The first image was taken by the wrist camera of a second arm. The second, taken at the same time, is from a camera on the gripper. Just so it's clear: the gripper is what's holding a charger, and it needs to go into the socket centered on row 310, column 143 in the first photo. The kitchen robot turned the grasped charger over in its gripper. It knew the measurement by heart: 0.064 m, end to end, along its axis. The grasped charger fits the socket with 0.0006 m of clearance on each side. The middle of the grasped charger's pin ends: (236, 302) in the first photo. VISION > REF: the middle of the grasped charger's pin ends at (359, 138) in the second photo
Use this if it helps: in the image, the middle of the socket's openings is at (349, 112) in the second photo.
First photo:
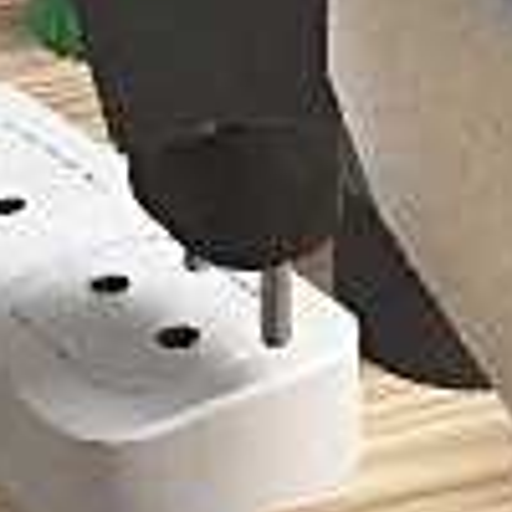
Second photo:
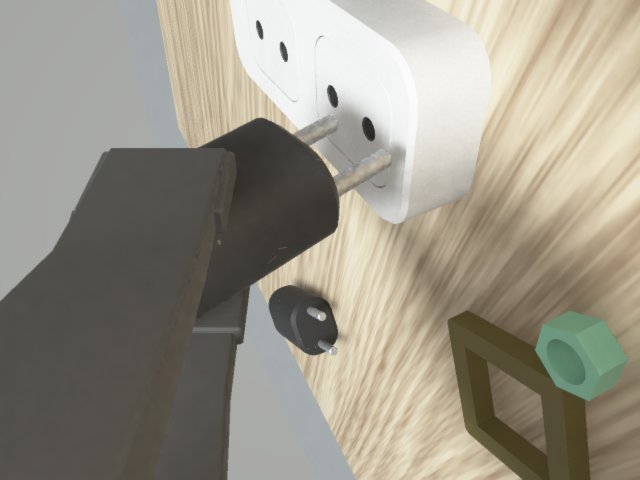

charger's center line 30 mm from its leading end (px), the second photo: (252, 199)
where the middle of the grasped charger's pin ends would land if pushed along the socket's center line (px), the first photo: (239, 351)
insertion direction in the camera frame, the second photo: [0.88, -0.34, 0.31]
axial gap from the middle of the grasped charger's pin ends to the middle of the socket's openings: 0.0079 m
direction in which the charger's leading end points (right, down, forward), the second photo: [0.78, -0.50, 0.37]

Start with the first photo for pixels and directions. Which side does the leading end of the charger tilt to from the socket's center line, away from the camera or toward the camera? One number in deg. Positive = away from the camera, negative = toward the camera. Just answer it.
11

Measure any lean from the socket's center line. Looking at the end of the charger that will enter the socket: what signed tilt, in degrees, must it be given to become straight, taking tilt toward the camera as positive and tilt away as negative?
11°

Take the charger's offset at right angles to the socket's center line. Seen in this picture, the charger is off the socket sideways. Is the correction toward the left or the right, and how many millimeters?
Toward the left, 13.4 mm

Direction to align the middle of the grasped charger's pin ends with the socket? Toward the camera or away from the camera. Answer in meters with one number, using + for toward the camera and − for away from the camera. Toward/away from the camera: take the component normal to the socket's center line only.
-0.0129

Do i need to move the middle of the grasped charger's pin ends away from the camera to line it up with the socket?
yes
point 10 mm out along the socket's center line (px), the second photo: (316, 122)
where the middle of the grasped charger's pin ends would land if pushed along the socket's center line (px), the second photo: (387, 129)
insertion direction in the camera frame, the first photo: [0.08, 0.93, 0.37]

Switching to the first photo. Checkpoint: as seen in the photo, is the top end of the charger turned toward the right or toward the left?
right

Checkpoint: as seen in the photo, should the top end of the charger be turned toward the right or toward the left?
left
